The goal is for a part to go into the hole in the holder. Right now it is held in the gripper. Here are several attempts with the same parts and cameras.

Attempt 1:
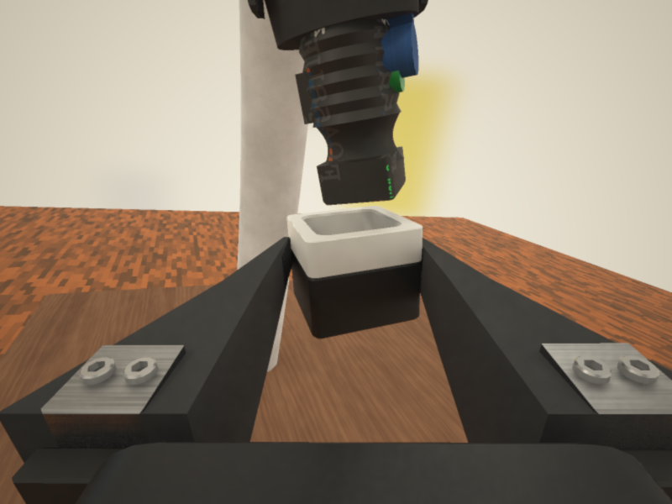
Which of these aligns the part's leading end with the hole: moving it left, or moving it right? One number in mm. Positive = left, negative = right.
+8.0
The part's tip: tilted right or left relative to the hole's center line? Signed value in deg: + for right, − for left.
+7
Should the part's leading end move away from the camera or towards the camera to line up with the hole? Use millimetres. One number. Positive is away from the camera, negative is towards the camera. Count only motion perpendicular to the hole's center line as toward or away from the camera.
-4.2
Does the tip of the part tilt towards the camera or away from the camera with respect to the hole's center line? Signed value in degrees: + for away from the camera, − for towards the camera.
+3

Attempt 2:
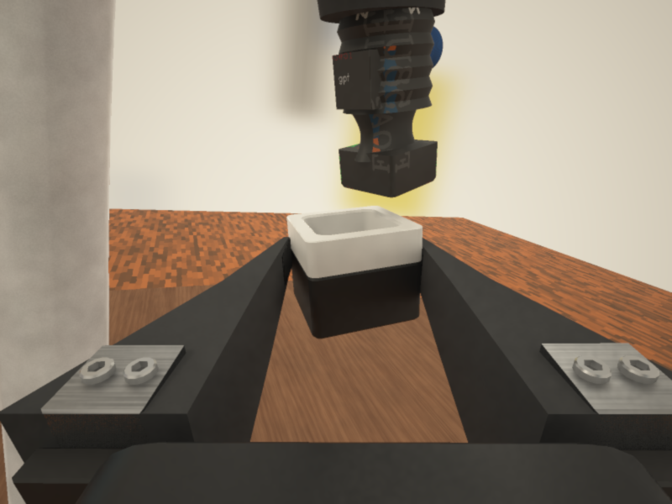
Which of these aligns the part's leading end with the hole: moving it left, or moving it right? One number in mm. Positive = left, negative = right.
+17.3
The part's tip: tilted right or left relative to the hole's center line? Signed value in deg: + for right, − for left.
+2
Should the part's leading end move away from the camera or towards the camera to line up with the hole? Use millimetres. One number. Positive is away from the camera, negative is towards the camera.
-7.4
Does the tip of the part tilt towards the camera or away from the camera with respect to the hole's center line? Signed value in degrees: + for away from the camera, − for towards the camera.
+8

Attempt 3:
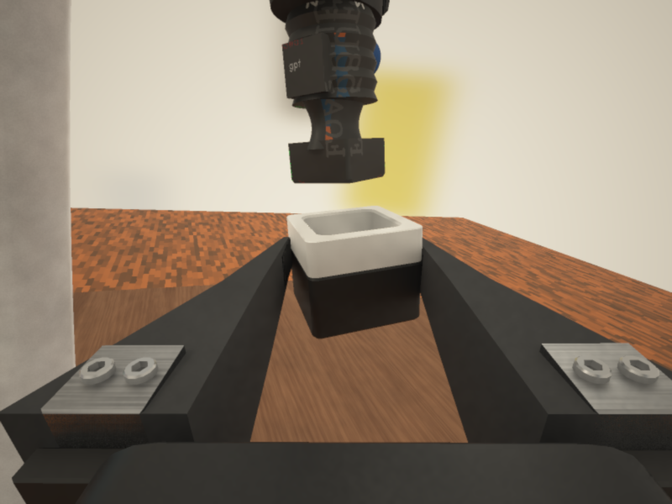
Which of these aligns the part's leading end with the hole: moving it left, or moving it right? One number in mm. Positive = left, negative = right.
-3.3
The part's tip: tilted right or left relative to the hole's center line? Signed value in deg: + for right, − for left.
+1
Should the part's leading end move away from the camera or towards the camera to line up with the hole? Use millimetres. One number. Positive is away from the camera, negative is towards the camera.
-4.5
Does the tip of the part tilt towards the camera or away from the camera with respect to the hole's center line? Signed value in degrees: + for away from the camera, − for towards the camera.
-3

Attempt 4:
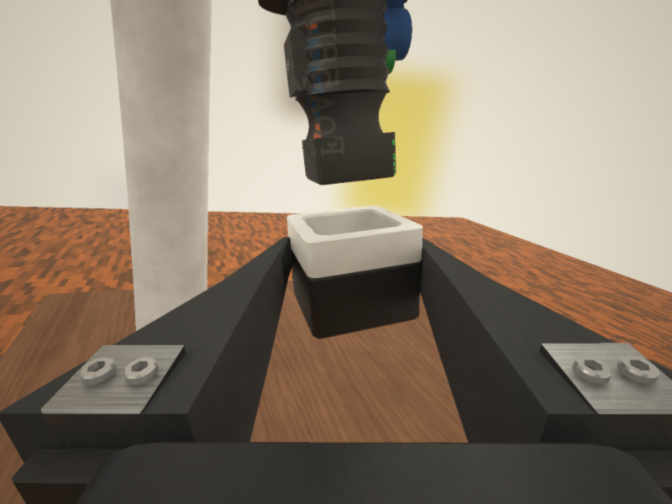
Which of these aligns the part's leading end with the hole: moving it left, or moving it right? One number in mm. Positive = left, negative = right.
+0.4
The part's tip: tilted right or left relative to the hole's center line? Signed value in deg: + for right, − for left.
+2
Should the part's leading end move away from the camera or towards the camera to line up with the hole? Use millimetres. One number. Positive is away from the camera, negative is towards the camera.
+4.0
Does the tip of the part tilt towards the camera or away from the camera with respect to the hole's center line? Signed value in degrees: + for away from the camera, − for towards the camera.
-1

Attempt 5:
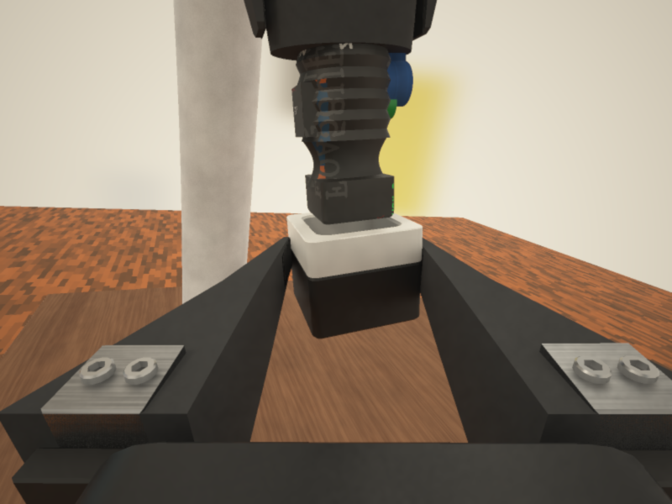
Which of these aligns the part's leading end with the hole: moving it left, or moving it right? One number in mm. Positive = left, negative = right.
0.0
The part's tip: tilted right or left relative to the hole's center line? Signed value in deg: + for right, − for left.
0
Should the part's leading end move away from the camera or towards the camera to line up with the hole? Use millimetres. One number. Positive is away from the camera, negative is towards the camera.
0.0
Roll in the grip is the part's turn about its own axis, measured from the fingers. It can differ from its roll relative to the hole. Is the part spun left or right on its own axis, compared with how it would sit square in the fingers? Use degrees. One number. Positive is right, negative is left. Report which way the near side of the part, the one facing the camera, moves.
0
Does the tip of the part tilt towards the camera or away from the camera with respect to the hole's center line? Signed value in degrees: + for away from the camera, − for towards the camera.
0

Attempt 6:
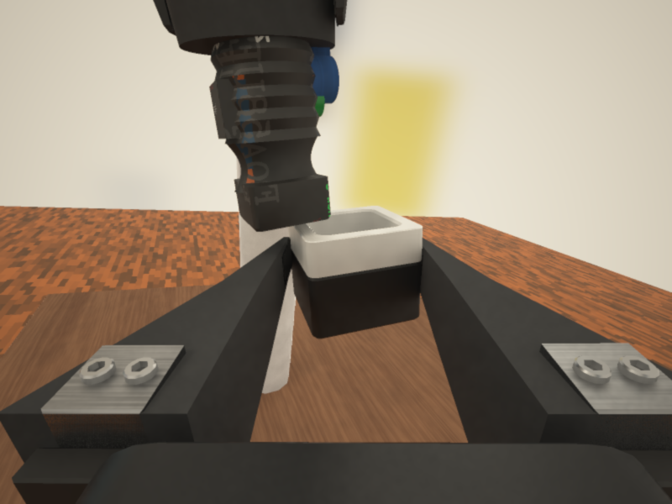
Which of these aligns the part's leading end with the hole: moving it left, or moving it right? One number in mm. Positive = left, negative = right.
-27.0
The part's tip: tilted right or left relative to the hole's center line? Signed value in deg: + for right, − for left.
+2
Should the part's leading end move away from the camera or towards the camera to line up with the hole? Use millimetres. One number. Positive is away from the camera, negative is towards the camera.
+6.9
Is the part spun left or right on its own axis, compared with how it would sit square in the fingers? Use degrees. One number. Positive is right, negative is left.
+28
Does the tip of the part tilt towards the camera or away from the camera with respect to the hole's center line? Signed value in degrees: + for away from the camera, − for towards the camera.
+1

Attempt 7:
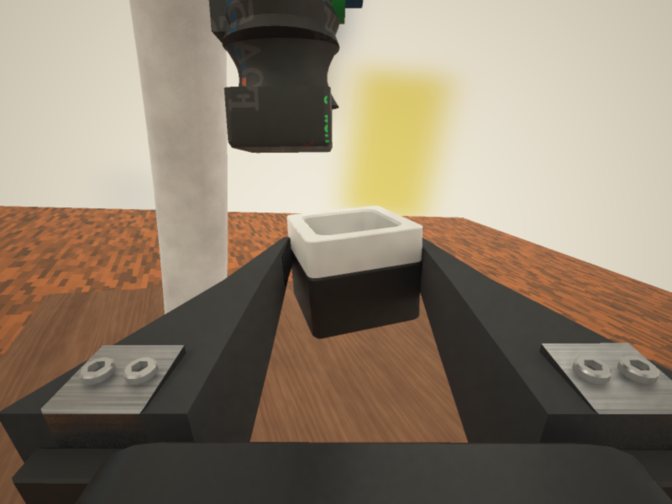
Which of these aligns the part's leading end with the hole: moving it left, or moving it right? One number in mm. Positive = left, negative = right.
-21.8
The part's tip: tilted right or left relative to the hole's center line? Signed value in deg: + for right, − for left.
-2
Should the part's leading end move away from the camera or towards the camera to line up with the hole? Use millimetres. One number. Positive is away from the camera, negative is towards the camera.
+26.2
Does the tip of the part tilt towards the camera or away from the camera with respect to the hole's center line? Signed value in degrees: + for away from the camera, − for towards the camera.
-6

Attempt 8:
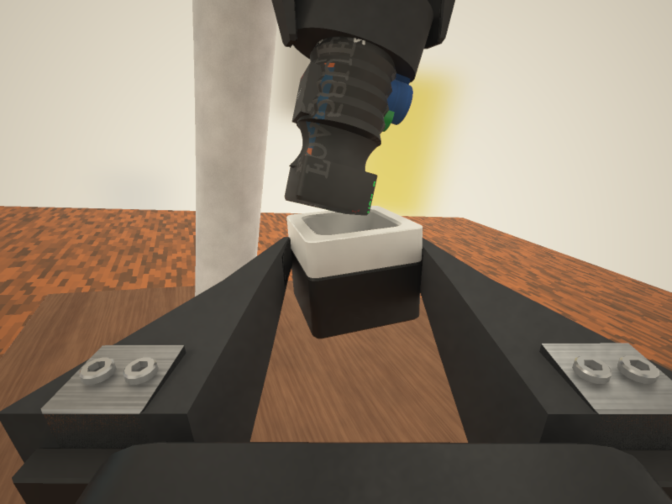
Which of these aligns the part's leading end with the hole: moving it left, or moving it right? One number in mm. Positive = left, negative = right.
-10.3
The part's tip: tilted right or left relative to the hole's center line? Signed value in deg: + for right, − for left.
-15
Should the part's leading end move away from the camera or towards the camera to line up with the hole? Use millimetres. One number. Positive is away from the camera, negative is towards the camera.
+3.6
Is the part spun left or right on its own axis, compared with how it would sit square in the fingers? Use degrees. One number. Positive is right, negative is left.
+2
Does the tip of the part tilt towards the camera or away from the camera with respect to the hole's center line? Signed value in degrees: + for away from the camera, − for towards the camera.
-15
